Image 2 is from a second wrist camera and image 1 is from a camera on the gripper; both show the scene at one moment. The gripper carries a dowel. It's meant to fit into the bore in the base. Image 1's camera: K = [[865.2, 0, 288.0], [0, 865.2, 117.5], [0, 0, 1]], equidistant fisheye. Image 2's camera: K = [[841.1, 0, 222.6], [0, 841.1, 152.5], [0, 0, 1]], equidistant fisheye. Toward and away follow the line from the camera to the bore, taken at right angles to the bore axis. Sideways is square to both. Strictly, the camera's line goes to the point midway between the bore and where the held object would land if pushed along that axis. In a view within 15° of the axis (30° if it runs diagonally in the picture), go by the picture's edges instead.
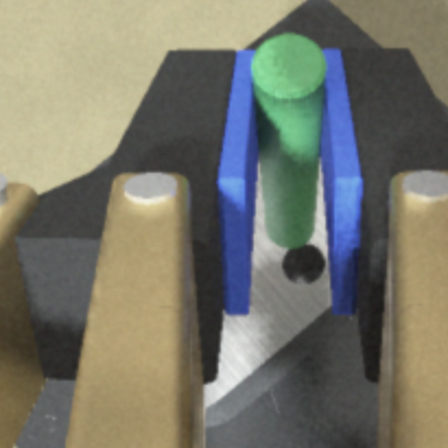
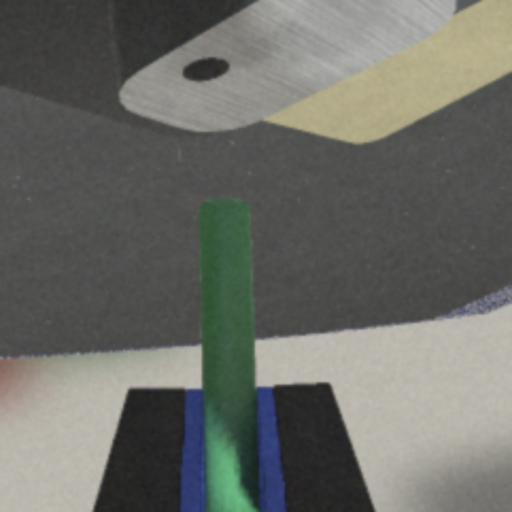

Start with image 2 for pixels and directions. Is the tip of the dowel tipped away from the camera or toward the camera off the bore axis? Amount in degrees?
Away, 1°

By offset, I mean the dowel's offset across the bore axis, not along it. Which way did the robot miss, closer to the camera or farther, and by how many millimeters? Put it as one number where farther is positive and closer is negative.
-1.6 mm

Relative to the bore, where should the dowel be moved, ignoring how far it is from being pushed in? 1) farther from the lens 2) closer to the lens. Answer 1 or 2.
1

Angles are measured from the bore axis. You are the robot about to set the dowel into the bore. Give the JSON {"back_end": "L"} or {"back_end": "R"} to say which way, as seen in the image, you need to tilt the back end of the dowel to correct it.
{"back_end": "R"}

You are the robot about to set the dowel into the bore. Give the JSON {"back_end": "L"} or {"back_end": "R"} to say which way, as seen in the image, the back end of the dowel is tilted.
{"back_end": "L"}
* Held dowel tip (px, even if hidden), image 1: (290,225)
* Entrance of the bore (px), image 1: (303,263)
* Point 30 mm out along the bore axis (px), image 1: (280,210)
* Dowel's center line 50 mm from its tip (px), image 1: (289,83)
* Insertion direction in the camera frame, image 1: [0.15, 0.45, 0.88]
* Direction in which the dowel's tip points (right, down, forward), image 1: [0.00, 0.45, 0.89]
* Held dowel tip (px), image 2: (224,205)
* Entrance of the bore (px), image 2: (206,69)
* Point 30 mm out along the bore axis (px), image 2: (234,225)
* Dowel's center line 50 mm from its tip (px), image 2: (232,510)
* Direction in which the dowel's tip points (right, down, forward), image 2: [-0.03, -0.92, 0.39]
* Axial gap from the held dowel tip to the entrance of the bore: 26.6 mm
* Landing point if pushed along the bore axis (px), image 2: (199,66)
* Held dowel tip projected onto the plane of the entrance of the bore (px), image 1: (309,270)
